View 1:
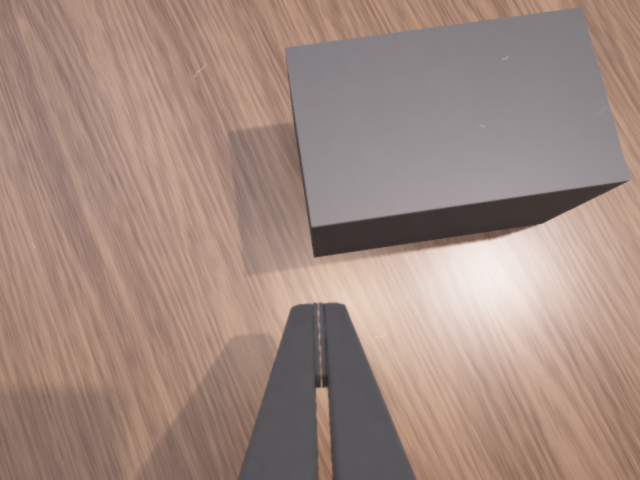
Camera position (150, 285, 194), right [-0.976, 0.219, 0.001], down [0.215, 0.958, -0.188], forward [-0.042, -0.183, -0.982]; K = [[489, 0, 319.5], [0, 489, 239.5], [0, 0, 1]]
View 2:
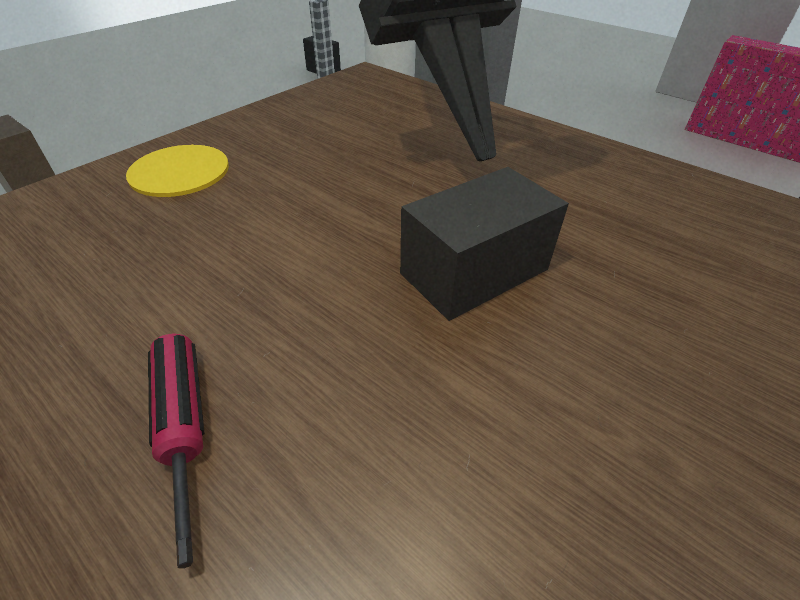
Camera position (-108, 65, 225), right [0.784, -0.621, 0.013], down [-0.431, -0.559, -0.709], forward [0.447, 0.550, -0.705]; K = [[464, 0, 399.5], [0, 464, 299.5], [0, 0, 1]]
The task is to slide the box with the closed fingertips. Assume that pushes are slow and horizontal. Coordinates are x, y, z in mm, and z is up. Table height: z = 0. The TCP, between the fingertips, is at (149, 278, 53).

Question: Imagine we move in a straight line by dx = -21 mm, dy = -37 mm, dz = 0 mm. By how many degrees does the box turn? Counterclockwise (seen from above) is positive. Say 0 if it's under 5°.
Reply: -14

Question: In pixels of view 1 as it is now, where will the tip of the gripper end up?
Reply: (359, 171)

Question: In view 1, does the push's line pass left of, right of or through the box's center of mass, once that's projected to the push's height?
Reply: Left of it
